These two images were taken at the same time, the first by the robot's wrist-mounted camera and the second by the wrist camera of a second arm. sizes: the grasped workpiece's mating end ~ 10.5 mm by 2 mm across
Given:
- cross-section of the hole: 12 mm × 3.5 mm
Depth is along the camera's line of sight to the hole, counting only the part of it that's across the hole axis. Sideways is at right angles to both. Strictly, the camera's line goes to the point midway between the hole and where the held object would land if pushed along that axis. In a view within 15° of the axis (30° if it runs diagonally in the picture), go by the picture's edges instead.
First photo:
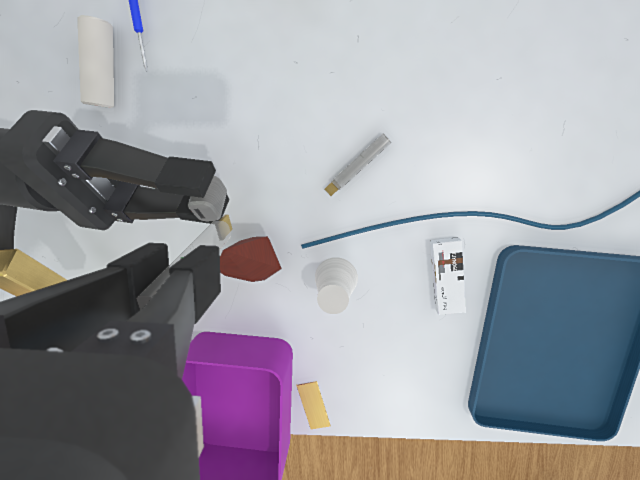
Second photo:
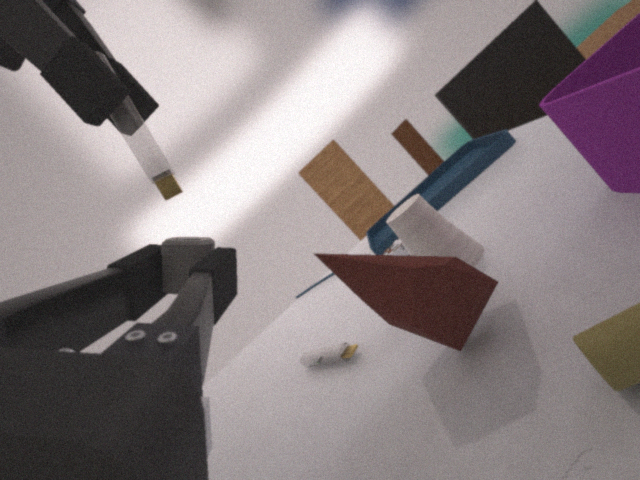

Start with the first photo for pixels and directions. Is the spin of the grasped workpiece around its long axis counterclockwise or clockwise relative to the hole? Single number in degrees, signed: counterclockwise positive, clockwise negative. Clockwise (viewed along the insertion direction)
1
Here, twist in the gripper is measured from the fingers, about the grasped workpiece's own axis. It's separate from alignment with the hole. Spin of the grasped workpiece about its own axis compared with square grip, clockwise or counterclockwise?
counterclockwise
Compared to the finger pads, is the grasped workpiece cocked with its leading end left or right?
right
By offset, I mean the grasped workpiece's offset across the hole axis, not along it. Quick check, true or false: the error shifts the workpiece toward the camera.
True
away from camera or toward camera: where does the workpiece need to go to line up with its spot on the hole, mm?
away from camera, 32 mm
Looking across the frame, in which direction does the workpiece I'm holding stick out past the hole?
To the right.
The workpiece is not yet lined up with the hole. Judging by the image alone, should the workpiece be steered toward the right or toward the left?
Toward the left
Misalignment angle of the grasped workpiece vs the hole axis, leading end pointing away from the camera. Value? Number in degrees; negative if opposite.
23
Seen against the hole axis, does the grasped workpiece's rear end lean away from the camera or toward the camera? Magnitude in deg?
toward, 23 degrees
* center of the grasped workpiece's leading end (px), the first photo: (229, 221)
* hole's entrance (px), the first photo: (199, 213)
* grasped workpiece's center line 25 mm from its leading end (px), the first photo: (210, 242)
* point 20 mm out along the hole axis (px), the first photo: (192, 238)
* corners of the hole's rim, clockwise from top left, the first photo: (193, 208), (198, 208), (205, 218), (201, 218)
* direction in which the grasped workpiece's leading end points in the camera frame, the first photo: [0.19, -0.49, 0.85]
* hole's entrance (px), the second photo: (187, 239)
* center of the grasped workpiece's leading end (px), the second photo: (174, 196)
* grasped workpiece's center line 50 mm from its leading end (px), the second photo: (123, 112)
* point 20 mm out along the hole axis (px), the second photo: (186, 197)
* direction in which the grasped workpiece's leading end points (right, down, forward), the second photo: [0.45, 0.87, 0.20]
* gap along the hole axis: 20 mm
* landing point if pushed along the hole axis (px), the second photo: (175, 231)
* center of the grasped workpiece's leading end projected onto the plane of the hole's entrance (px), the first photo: (235, 196)
